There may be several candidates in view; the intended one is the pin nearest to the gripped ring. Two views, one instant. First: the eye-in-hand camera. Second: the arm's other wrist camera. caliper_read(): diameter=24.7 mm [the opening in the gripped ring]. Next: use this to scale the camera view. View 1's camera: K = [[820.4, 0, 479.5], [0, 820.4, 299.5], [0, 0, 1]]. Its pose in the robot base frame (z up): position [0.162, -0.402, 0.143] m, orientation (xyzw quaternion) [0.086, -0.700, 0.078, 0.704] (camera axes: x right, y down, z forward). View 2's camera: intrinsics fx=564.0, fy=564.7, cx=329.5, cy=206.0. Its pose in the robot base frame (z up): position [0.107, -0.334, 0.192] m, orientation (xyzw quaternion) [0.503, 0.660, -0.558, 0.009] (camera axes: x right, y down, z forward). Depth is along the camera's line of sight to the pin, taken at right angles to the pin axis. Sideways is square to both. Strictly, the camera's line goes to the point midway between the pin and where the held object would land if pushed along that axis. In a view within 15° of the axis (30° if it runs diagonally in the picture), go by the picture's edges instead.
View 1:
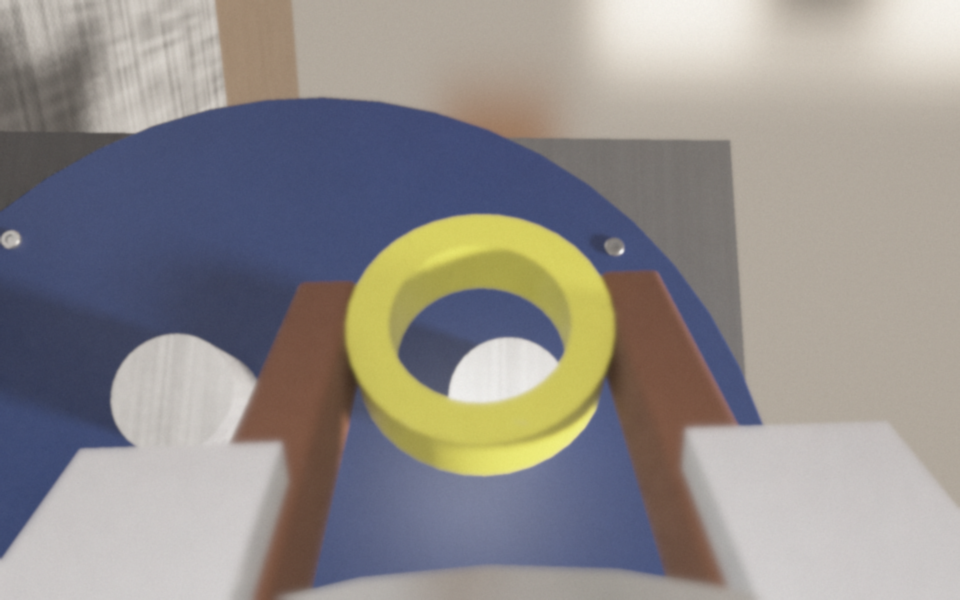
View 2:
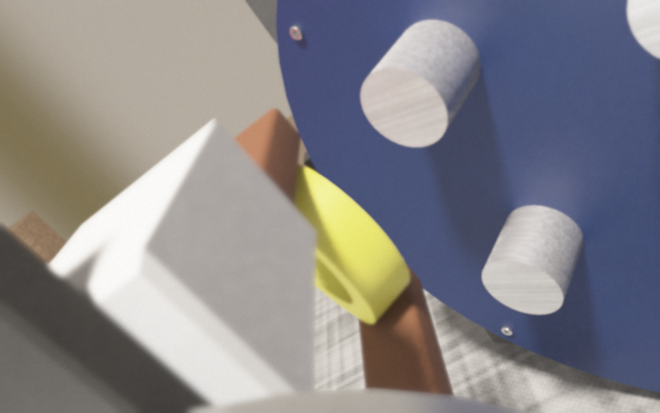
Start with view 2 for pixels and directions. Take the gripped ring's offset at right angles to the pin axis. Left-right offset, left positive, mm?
-4 mm
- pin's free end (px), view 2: (402, 109)
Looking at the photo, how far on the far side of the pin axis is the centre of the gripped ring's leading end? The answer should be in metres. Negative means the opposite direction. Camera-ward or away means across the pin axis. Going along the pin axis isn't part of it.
0.004
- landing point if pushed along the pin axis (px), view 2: (408, 129)
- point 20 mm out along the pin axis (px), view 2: (363, 163)
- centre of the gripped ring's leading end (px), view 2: (342, 224)
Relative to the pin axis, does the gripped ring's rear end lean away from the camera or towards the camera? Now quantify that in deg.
18 deg away
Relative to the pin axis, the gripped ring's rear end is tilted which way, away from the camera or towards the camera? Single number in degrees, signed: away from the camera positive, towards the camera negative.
18
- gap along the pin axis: 0.033 m
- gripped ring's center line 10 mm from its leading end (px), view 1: (479, 322)
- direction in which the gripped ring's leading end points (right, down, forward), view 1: [0.02, 0.54, 0.84]
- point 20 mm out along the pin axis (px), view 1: (514, 382)
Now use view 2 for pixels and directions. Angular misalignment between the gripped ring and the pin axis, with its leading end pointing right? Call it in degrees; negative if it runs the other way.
8
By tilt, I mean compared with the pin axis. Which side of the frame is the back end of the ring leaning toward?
Left
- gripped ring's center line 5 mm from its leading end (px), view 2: (326, 241)
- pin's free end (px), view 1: (509, 397)
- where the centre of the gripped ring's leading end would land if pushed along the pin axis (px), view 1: (479, 386)
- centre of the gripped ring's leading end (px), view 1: (481, 358)
